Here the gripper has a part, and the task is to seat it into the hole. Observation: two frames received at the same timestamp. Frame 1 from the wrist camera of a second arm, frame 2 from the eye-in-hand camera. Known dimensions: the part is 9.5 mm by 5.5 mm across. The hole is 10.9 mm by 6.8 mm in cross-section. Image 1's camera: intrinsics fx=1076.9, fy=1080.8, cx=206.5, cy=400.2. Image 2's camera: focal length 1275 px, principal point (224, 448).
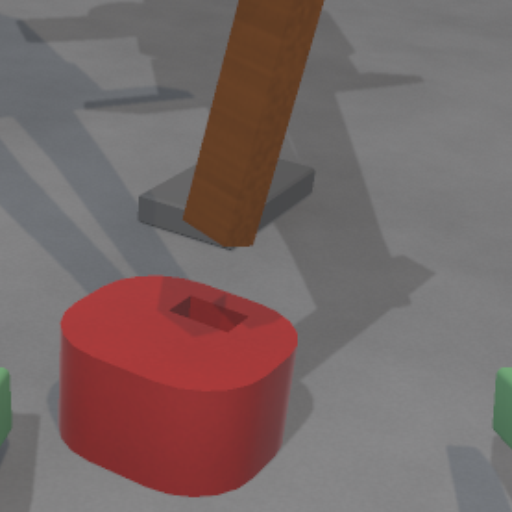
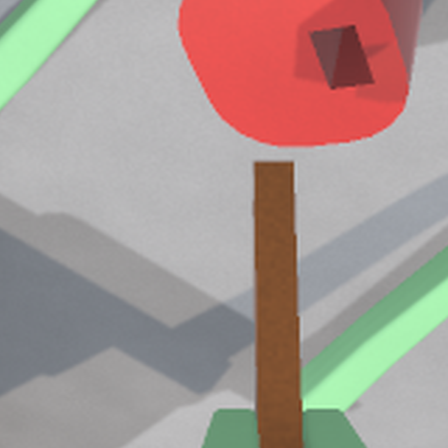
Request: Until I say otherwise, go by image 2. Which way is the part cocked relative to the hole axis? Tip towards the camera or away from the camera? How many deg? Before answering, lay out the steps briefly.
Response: If it were straight, the part would be seen about 49° from end-on
It's seen about 50° from end-on
Its rear end leans 50 - 49 = 1° away from the camera, so its tip points towards the camera
Final answer: 1° towards
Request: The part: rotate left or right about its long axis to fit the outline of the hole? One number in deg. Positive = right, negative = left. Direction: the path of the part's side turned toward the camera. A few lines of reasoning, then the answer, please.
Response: Across its tip, its midline runs from (253, 183) to (291, 183)
Matched to the hole, that would run from (254, 187) to (291, 178)
So it's rolled about 21° right
Final answer: -21
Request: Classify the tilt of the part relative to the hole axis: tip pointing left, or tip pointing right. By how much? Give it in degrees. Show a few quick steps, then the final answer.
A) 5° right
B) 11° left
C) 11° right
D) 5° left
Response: Tip at (272, 183)
30 mm back along its center line: (276, 362)
If it were straight, that would be at (233, 355)
The difference has a component of 44.1 px right
At about 7.68 px/mm, that's 44.1 / 7.68 = 5.7 mm
Its rear end leans asin(5.7 / 30) = 11° that way, so its tip points left
Final answer: B
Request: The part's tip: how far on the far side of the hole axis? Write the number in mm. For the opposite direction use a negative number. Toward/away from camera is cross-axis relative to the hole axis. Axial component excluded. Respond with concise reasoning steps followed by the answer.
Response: Image 2: tip at (272, 183), hole at (342, 58)
Image 1: tip at (217, 232), hole at (208, 313)
Let g be the gap along the axis, d the offset away from image 2's camera, and s the offset to the right in image 2
s ≈ -5.9 mm
In image 2 it looks 18.3 mm out along the axis: 0.68 g + 0.73 d + 0.02 s = 18.3
In image 1 it looks 11.4 mm out along the axis: 0.89 g - 0.38 d + 0.27 s = 11.4
Solving: g = 18.2 mm, d = 8.3 mm
Final answer: 8.3
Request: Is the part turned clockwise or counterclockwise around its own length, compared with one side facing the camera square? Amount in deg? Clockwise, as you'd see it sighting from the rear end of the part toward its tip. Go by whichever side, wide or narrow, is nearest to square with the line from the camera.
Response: 3° clockwise
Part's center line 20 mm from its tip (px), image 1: (255, 91)
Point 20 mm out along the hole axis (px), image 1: (221, 193)
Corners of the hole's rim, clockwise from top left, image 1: (168, 310), (191, 295), (249, 316), (227, 332)
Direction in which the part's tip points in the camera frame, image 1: [-0.25, 0.87, 0.43]
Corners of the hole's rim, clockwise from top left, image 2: (308, 32), (354, 24), (374, 83), (330, 89)
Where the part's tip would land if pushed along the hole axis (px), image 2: (293, 91)
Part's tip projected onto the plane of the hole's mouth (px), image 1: (205, 345)
